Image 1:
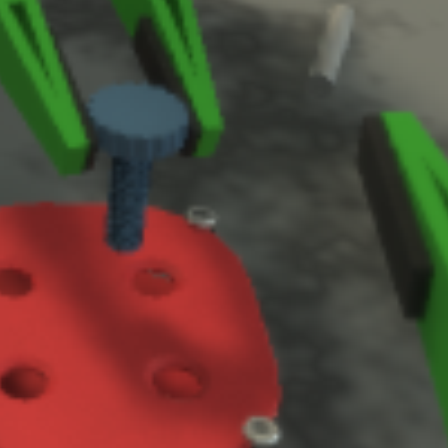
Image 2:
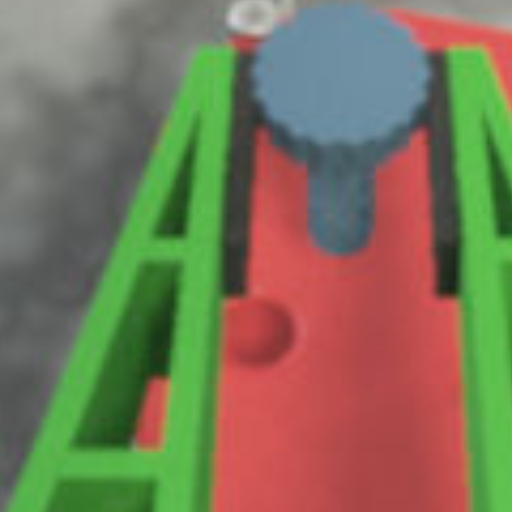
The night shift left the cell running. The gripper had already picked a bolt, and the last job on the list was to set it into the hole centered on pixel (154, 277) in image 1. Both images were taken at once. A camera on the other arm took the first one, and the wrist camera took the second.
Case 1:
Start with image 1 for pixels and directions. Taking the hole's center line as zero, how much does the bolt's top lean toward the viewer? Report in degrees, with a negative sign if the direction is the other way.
0.0

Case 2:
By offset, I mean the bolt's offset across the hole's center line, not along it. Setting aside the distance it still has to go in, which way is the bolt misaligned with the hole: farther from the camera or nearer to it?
Nearer

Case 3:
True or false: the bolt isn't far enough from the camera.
True

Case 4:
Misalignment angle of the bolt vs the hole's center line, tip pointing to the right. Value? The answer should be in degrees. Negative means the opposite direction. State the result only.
0.0

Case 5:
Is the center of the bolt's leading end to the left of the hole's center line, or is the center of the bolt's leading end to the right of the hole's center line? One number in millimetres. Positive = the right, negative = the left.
-5.3

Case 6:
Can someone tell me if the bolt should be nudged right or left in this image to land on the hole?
It should be nudged right.

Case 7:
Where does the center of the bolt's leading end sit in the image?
[123, 241]

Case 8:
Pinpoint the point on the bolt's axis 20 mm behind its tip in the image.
[135, 130]

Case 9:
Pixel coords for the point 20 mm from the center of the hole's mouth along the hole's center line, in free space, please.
[167, 172]

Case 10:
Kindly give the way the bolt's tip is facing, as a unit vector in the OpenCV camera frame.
[-0.05, 0.88, 0.48]

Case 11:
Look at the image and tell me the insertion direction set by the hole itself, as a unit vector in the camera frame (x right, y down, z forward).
[-0.05, 0.88, 0.48]

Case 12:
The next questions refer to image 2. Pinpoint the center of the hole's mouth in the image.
[257, 327]

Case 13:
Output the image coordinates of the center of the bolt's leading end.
[341, 230]

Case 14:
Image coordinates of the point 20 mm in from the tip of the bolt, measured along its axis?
[341, 97]

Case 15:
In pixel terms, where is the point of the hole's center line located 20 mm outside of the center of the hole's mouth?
[250, 208]

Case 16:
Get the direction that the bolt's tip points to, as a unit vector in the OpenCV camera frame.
[0.00, 0.67, 0.74]

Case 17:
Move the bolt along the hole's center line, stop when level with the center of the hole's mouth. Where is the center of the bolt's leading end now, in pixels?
[341, 294]

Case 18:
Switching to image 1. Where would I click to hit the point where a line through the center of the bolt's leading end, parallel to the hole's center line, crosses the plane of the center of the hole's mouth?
[117, 299]

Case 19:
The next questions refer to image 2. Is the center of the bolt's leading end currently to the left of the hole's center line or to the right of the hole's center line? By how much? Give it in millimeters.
right, 7.8 mm

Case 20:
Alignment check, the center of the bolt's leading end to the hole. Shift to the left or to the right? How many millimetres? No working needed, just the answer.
left, 7.8 mm
